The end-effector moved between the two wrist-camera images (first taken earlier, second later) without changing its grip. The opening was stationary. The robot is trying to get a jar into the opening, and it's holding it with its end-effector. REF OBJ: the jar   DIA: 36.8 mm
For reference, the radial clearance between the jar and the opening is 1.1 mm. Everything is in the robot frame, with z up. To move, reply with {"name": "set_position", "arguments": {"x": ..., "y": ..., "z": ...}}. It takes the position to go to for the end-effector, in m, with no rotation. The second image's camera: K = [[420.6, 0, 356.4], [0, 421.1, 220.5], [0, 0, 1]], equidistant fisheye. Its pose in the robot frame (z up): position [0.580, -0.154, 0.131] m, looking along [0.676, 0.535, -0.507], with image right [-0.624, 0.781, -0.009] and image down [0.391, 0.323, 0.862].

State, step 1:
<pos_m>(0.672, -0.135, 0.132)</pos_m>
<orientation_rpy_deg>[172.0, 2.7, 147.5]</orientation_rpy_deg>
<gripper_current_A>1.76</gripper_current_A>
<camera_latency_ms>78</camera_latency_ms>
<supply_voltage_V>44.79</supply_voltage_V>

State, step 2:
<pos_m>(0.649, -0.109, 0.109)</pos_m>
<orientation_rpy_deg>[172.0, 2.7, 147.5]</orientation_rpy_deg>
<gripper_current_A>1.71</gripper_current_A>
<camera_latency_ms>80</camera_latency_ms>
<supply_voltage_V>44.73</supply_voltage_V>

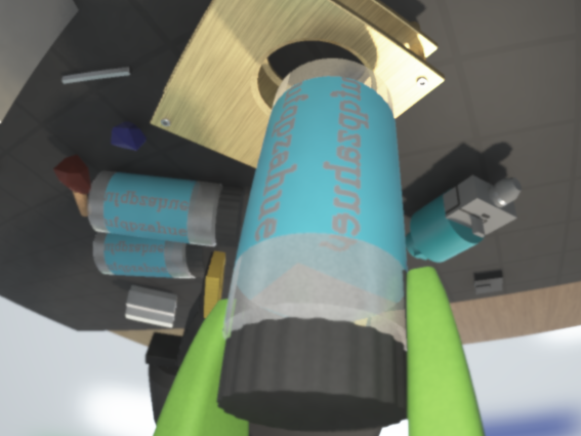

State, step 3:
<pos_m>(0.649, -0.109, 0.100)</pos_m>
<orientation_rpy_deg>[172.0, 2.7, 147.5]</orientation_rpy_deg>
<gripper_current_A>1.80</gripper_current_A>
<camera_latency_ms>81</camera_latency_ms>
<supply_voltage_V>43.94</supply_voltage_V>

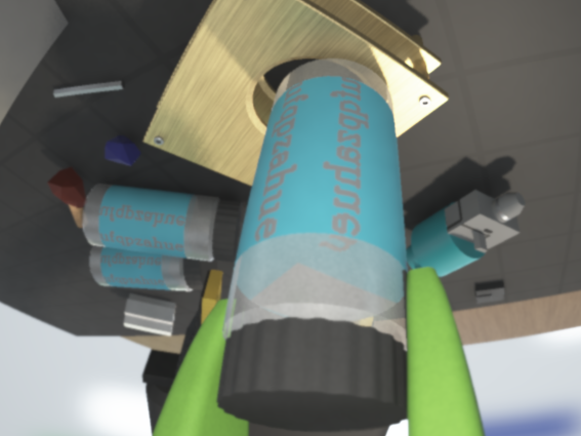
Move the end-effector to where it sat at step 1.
{"name": "set_position", "arguments": {"x": 0.672, "y": -0.135, "z": 0.132}}
